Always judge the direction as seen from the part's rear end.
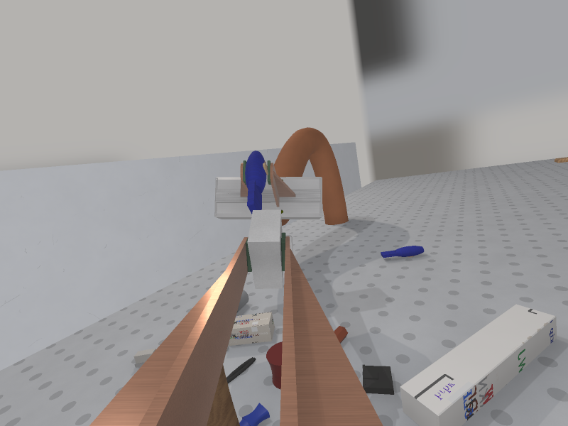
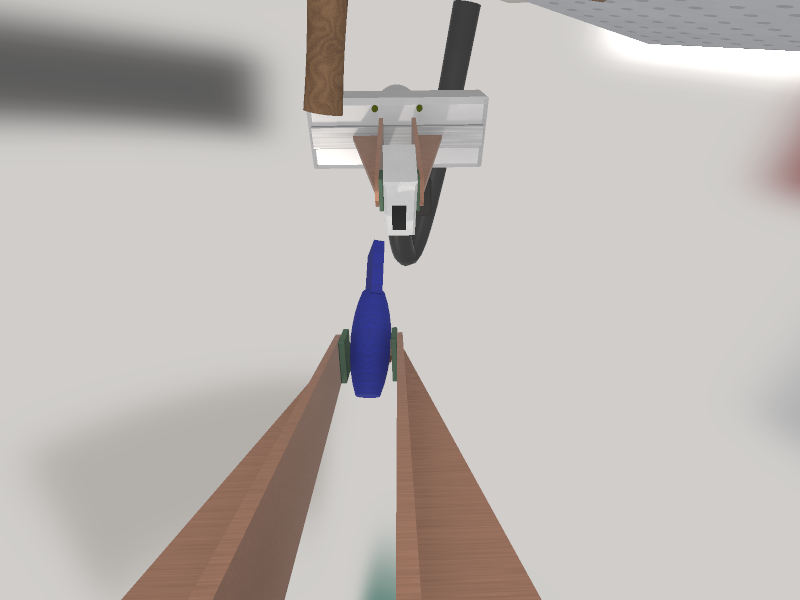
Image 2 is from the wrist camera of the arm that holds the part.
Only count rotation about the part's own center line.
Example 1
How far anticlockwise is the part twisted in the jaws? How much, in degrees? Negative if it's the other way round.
-15.2

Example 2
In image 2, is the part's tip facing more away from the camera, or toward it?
Away

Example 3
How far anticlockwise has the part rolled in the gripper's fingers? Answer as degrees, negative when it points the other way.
-15.2
